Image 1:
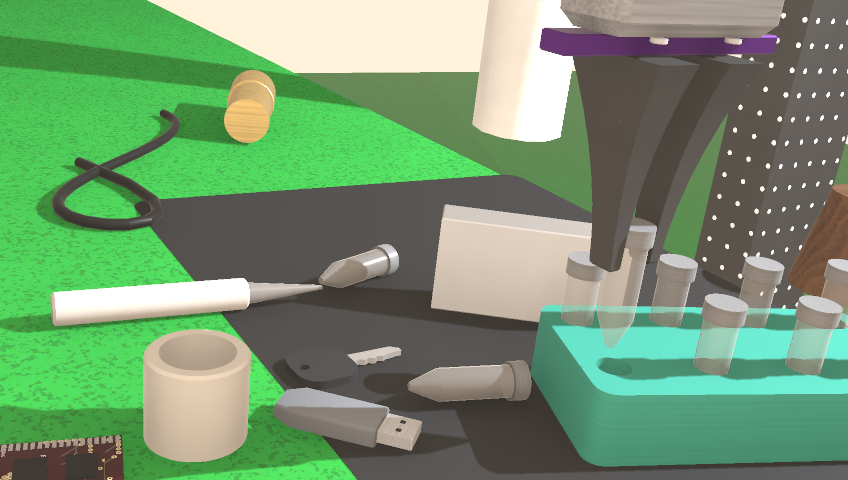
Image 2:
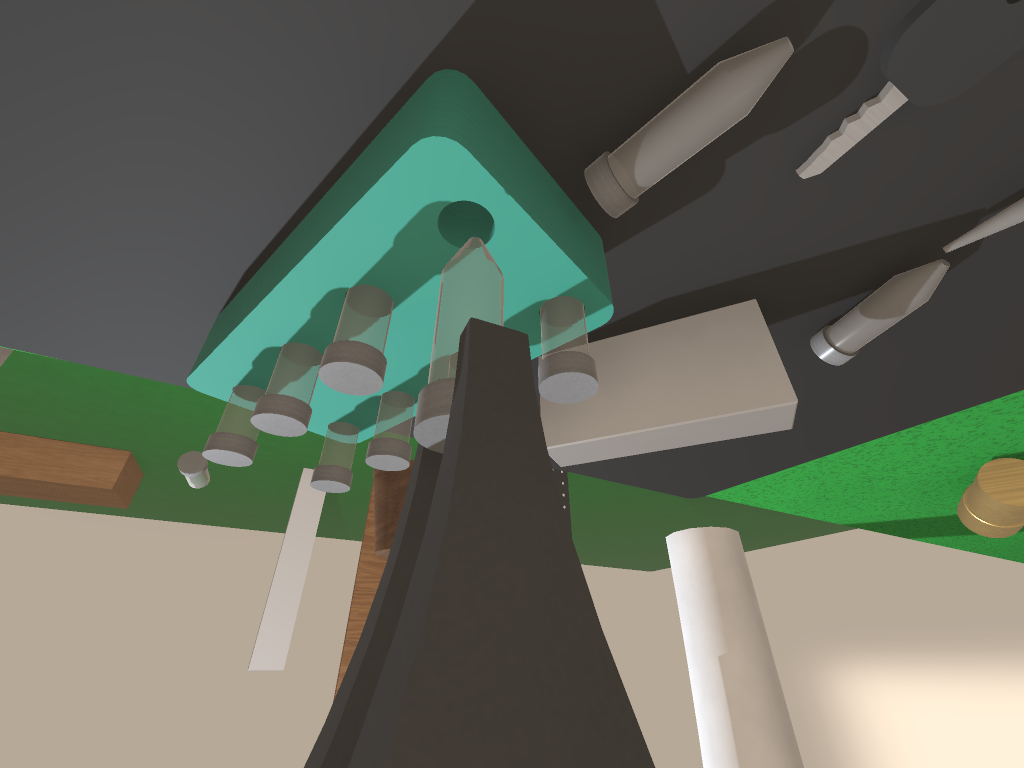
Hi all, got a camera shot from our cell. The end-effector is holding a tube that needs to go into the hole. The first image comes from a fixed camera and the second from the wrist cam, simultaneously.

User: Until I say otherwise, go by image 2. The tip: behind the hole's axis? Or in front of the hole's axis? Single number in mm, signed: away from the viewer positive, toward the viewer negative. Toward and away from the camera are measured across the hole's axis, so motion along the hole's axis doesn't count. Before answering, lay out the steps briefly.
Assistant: Image 2: tip at [475, 242], hole at [466, 226]
Image 1: tip at [609, 346], hole at [613, 366]
Let g be the gap along the axis, d the offset away from image 2's camera, and s the offset to the right in image 2
s ≈ 2.1 mm
In image 2 it looks 2.9 mm out along the axis: 0.61 g + 0.79 d - 0.01 s = 2.9
In image 1 it looks 6.3 mm out along the axis: 0.9 g + 0.41 d + 0.16 s = 6.3
Solving: g = 7.6 mm, d = -2.2 mm
=> -2.2

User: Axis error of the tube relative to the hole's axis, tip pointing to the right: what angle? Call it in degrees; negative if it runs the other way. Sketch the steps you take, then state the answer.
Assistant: Tip at [475, 242]
20 mm back along its center line: [470, 317]
If it were straight, that would be at [470, 317]
The difference has a component of 0.0 px to the right
At about 5.61 px/mm, that's 0.0 / 5.61 = 0.0 mm
Its tail end leans asin(0.0 / 20) = 0° that way
=> 0

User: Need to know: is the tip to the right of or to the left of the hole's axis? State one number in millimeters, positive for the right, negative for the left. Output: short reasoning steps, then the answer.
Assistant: Tip at [475, 242], hole at [466, 226]
Gap along the axis ≈ 7.6 mm
Pushed straight in, it lands at [477, 219]
Its miss has a component of 10.0 px to the right
Scale that way ≈ 4.67 px/mm
Offset = 10.0 / 4.67 = 2.1 mm
=> +2.1

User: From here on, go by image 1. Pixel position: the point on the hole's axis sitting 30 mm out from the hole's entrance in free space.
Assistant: [630, 285]

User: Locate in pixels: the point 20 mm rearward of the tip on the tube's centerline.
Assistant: [620, 291]

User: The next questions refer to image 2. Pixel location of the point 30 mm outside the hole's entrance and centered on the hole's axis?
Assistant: [456, 333]

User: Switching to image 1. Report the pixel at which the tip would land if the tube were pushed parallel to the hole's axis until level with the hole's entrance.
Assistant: [605, 366]
